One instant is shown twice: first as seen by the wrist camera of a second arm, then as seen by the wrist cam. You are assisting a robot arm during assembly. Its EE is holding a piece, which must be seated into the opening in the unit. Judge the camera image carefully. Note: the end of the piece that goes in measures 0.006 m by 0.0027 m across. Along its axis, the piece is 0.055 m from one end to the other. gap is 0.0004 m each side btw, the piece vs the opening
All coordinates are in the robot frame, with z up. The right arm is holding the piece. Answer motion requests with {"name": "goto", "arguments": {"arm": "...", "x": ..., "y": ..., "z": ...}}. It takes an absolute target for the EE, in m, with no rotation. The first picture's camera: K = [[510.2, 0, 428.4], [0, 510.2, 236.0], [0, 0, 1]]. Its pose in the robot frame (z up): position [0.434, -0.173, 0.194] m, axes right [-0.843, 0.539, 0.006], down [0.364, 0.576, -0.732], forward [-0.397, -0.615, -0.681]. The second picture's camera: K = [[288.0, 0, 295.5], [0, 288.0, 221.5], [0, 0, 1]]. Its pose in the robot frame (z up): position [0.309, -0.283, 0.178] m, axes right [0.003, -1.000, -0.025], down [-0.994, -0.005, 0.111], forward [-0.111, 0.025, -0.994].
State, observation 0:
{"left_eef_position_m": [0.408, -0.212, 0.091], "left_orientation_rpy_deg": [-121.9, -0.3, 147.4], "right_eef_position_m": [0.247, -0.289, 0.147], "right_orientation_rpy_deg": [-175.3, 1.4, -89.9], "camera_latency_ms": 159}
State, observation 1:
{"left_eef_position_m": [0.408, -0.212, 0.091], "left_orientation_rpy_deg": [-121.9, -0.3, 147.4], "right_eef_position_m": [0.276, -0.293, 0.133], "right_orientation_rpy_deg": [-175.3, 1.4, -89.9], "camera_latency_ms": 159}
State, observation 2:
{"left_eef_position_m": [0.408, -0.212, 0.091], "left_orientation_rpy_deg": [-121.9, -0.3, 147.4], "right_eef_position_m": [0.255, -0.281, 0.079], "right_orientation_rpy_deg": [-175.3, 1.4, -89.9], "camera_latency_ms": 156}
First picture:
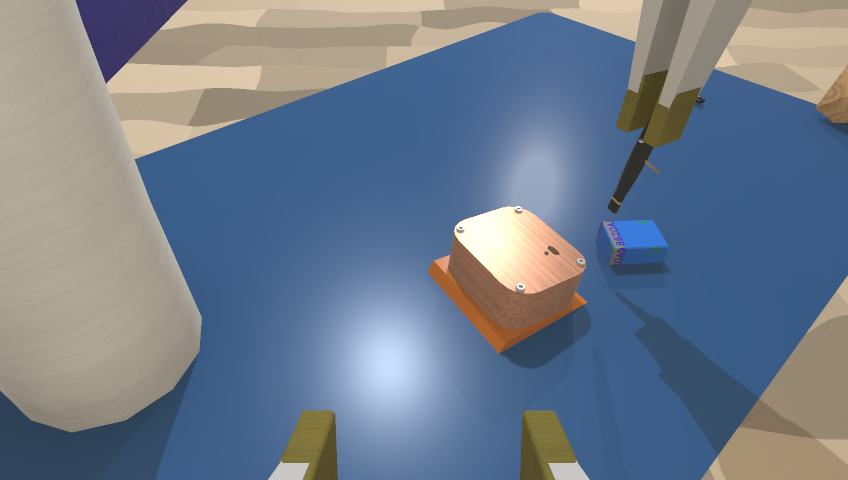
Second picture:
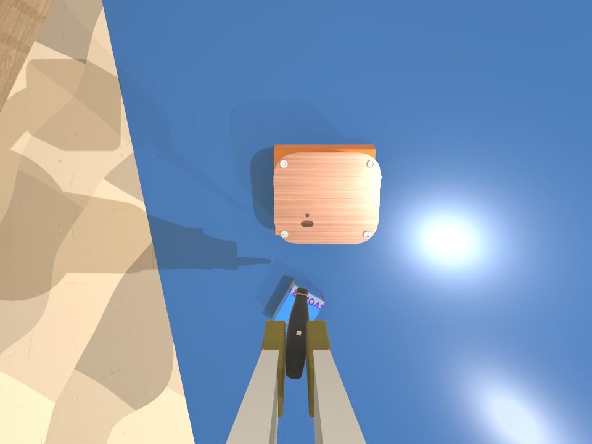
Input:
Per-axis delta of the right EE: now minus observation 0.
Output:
[0.008, 0.008, -0.068]

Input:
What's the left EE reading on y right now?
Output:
-0.212 m

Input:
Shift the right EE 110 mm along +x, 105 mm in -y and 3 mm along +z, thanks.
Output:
{"name": "goto", "arguments": {"arm": "right", "x": 0.365, "y": -0.386, "z": 0.082}}

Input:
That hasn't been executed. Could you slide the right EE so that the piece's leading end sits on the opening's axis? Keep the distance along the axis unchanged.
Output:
{"name": "goto", "arguments": {"arm": "right", "x": 0.286, "y": -0.283, "z": 0.083}}
